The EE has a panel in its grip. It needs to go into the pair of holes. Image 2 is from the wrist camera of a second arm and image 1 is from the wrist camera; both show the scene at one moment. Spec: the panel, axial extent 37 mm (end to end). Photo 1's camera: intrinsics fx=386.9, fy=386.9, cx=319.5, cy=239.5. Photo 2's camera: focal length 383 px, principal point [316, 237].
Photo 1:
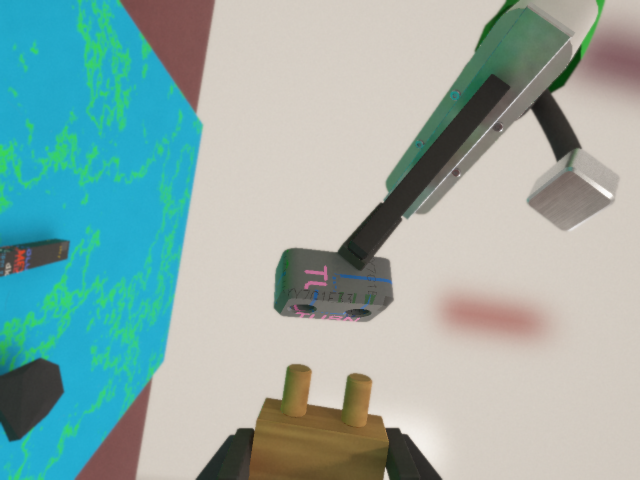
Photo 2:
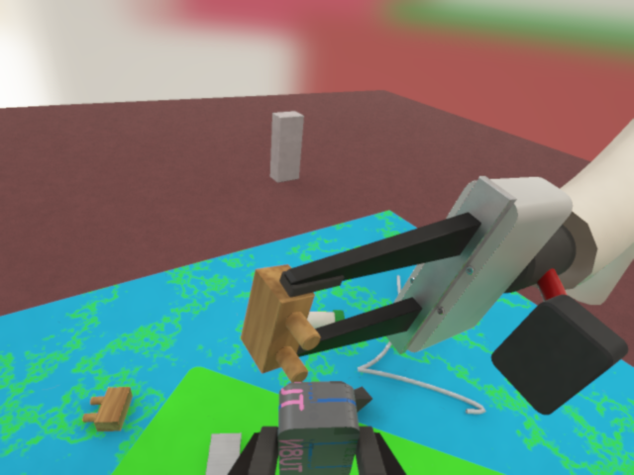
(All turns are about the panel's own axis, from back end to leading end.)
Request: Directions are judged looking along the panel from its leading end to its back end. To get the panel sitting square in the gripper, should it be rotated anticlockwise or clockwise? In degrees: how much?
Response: 2° anticlockwise
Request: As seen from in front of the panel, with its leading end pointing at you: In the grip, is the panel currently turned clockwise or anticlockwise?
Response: Clockwise
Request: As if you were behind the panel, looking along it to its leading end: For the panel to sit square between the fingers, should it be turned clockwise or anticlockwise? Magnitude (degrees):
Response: 2° clockwise
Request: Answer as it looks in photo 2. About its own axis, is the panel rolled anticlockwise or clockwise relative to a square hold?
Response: Clockwise
